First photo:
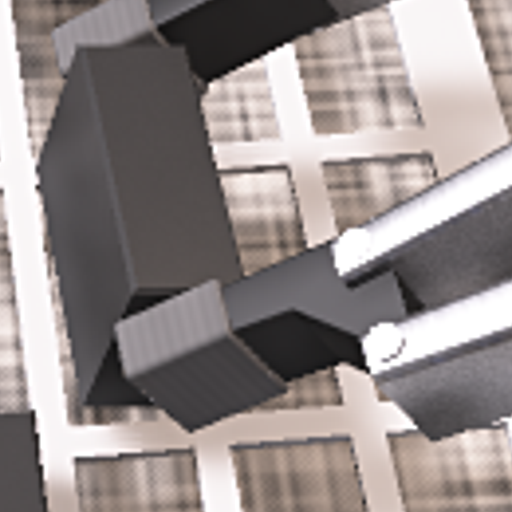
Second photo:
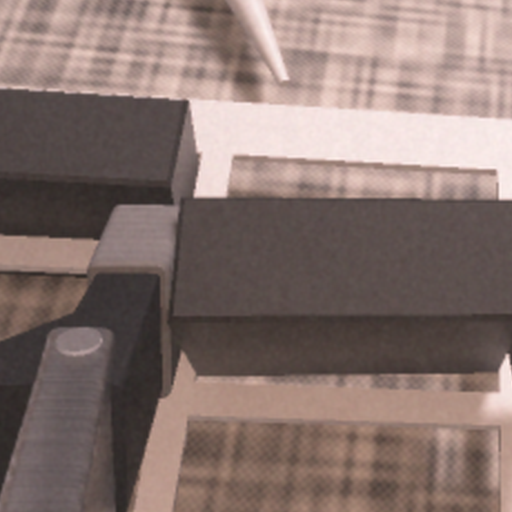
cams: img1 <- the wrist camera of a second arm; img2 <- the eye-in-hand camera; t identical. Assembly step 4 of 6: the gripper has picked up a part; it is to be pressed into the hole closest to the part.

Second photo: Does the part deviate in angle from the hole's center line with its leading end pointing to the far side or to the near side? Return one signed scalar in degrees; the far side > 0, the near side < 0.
+11
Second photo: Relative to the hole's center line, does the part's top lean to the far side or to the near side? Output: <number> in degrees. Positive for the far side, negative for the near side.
-11
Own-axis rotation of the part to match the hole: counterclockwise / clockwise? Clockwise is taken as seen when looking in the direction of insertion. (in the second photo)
clockwise
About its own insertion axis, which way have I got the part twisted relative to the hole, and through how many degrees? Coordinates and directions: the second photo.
Counterclockwise, through 3 degrees.
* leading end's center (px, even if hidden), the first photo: [108, 285]
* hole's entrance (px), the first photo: [108, 296]
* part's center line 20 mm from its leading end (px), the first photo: [141, 208]
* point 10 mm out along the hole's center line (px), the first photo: [111, 259]
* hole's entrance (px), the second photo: [353, 332]
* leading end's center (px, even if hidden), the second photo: [351, 320]
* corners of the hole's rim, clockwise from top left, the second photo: [212, 274], [499, 287], [500, 393], [194, 381]
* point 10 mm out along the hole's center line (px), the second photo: [355, 302]
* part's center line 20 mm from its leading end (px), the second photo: [350, 282]
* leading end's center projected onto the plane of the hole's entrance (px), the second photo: [351, 331]
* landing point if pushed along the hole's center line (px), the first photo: [107, 298]
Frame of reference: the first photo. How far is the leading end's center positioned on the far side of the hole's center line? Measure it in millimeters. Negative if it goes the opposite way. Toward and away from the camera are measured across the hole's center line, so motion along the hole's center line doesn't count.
-0.4
